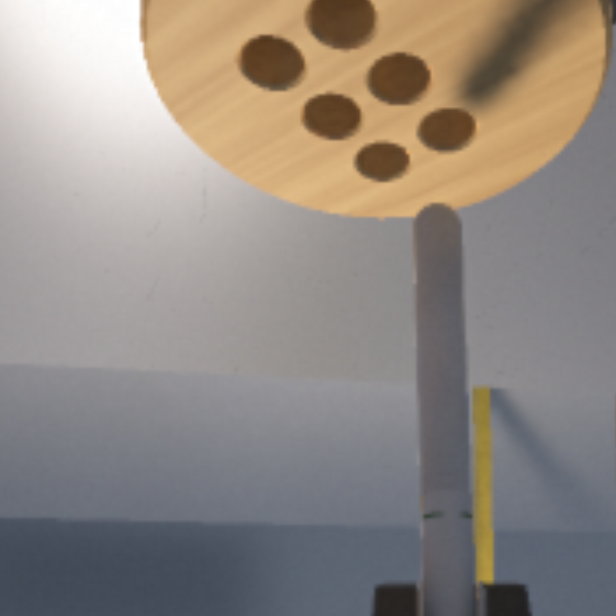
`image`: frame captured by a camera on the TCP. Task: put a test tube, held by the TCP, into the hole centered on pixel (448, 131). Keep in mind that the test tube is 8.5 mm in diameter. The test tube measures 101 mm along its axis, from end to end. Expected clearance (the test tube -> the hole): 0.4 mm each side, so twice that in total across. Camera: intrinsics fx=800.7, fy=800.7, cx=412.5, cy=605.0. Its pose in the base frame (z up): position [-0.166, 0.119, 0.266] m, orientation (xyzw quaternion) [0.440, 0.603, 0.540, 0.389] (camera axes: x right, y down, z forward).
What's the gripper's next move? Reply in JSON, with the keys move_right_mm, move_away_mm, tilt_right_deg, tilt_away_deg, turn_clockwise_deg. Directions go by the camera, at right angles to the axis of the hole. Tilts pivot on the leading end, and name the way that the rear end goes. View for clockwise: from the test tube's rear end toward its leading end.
{"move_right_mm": 2.1, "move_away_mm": -4.8, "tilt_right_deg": -1, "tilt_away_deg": -1, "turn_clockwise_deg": 0}
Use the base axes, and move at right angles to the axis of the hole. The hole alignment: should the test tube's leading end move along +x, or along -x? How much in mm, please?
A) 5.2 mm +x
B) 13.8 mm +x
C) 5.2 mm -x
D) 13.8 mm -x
C
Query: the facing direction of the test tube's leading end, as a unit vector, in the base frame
[-0.01, -0.03, -1.00]
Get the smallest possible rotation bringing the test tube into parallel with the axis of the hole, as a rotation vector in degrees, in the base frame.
[1, 0, 0]
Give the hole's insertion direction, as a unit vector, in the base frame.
[0.00, 0.00, -1.00]
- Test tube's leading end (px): (436,207)
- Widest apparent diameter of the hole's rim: 56 px
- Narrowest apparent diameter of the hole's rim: 39 px
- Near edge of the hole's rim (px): (448,110)
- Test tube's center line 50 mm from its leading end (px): (445,493)
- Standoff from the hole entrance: 10.4 mm
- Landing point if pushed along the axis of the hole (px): (436,150)
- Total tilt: 2°
